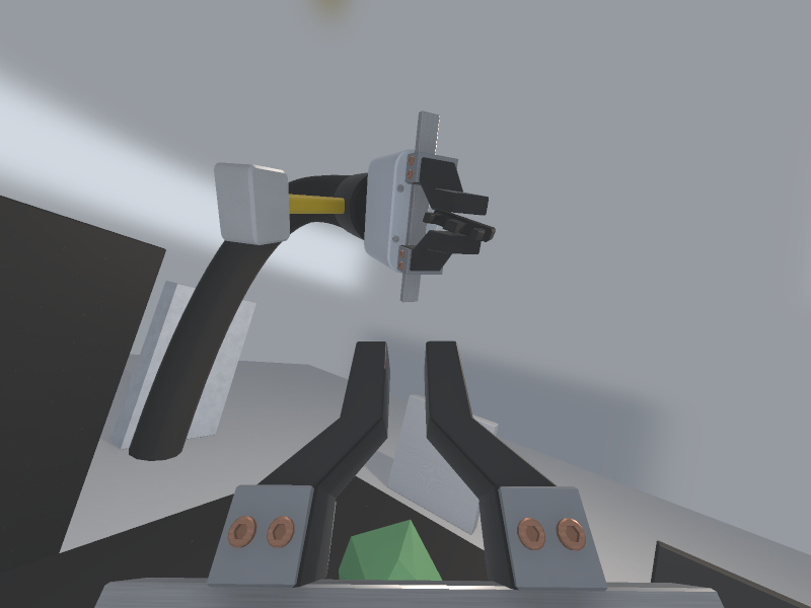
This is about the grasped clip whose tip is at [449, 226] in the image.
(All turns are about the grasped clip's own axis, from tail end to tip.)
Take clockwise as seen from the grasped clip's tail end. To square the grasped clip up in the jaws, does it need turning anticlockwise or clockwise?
Clockwise
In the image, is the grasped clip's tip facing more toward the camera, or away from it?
Toward
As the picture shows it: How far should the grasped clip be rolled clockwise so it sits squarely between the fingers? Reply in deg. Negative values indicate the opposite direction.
-12
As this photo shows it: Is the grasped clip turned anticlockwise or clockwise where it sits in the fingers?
Clockwise
